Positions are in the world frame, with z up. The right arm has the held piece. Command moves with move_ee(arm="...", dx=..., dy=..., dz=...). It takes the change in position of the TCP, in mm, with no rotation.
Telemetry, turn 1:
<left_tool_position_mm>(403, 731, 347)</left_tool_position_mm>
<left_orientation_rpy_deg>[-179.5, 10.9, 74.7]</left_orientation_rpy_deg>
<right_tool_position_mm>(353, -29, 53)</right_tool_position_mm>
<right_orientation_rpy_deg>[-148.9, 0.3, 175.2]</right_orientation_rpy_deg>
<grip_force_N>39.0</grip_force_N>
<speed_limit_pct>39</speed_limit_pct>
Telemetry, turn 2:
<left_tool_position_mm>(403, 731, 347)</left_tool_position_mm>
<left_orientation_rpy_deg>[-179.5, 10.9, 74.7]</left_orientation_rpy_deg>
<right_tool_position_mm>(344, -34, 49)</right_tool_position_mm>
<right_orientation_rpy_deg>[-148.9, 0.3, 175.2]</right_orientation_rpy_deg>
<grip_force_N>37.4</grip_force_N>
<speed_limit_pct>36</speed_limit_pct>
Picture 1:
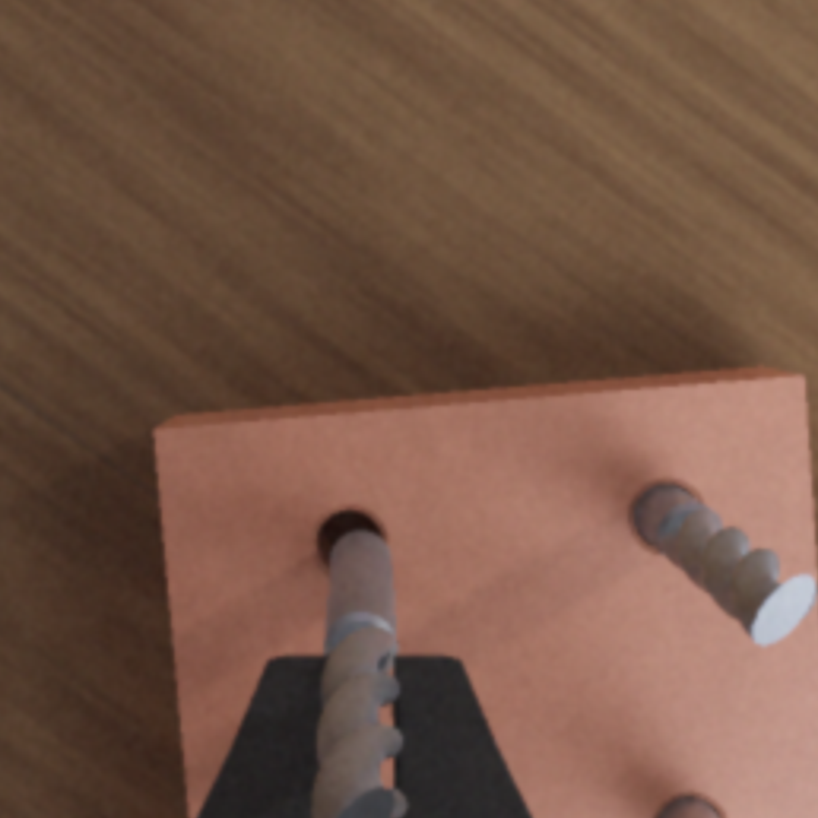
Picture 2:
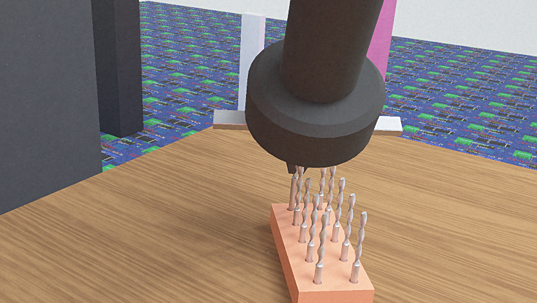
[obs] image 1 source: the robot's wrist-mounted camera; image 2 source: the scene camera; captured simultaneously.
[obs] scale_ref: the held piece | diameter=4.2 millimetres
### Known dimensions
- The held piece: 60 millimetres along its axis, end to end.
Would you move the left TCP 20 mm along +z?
move_ee(arm="left", dx=0, dy=0, dz=20)
